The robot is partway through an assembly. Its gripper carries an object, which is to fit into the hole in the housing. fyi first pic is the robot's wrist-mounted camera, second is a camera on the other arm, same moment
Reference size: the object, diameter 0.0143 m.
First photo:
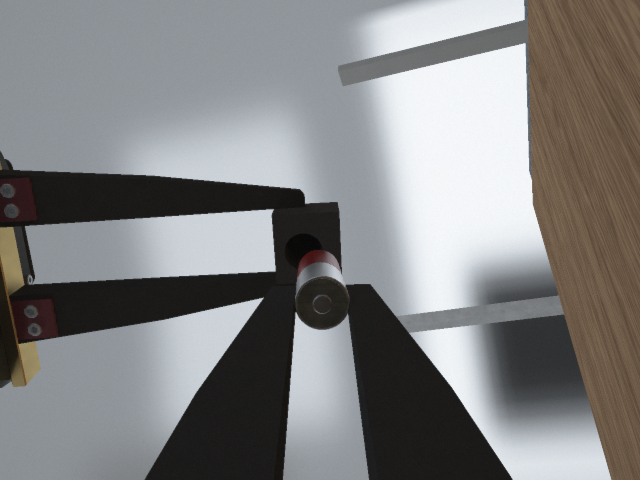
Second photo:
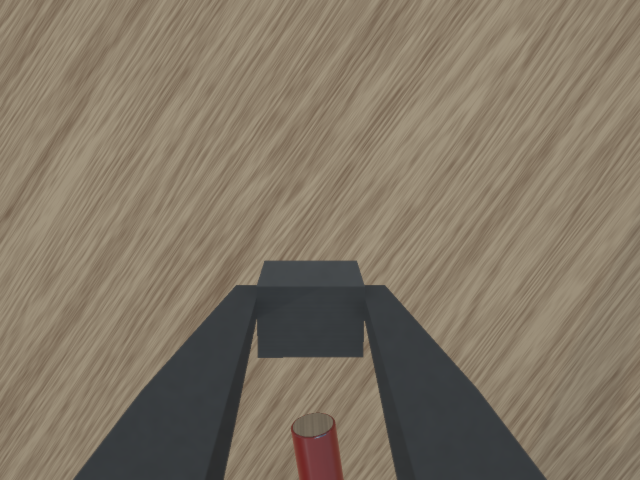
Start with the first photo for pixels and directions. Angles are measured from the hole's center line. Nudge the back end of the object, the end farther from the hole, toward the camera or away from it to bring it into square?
Away from it
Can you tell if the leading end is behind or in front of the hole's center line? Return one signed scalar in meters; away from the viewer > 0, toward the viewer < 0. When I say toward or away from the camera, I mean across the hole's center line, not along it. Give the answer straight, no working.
-0.0026
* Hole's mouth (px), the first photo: (303, 252)
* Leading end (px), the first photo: (318, 270)
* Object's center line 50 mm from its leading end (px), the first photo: (322, 303)
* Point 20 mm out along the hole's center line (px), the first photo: (302, 267)
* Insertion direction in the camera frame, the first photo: [-0.01, -0.26, 0.97]
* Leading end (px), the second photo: (312, 424)
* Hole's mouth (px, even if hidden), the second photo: (305, 340)
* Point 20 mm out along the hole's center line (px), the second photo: (306, 402)
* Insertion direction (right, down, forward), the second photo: [0.00, -0.98, -0.22]
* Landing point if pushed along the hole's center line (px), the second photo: (313, 332)
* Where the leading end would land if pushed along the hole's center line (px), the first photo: (318, 246)
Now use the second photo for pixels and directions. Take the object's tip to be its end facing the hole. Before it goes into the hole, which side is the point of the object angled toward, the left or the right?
It's angled toward the left.
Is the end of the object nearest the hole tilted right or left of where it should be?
left
